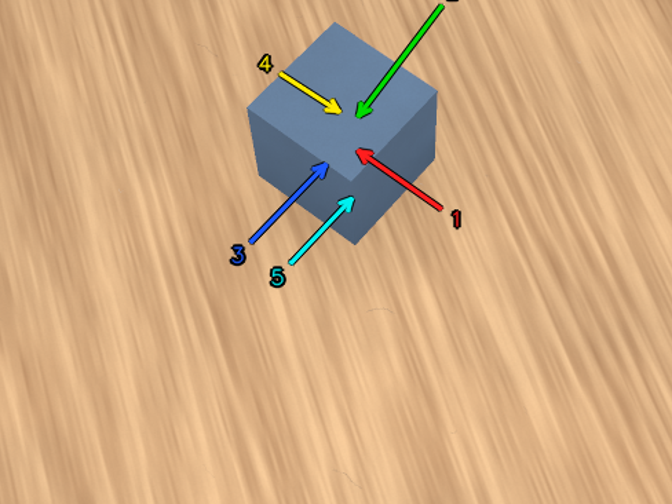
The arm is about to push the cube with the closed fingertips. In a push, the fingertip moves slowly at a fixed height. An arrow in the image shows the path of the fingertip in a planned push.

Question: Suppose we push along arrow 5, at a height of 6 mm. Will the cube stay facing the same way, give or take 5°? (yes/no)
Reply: no
